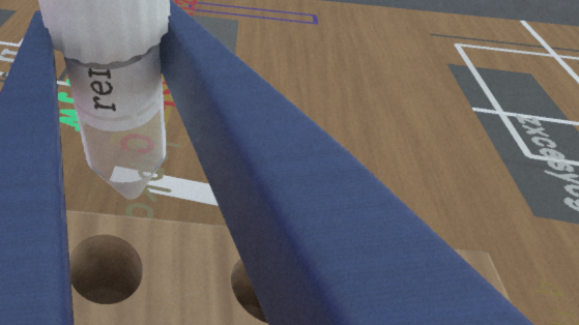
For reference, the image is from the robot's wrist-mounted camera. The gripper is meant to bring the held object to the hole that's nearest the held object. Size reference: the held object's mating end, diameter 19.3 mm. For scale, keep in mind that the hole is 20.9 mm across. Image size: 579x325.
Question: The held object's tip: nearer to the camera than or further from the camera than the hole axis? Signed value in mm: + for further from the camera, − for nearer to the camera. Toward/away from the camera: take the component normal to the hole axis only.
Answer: 7
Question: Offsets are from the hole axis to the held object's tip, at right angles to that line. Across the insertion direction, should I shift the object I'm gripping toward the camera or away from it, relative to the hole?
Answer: I should shift it toward the camera.
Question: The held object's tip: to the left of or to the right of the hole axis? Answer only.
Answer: right
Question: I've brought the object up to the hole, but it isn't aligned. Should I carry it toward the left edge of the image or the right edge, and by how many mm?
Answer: The left edge, 6 mm
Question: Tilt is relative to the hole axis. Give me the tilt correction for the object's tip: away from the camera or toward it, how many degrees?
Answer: Toward the camera, 1.7°
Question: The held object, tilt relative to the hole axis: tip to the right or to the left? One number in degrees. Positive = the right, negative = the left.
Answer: 6.8
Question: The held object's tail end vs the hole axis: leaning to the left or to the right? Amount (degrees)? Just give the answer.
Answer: left, 6.8°
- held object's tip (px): (131, 191)
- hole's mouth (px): (105, 267)
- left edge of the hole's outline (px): (67, 264)
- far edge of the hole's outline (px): (106, 234)
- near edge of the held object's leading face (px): (131, 199)
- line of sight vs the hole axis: 29.2°
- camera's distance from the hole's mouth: 17.0 cm
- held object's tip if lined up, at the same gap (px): (105, 214)
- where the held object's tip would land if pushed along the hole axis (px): (127, 245)
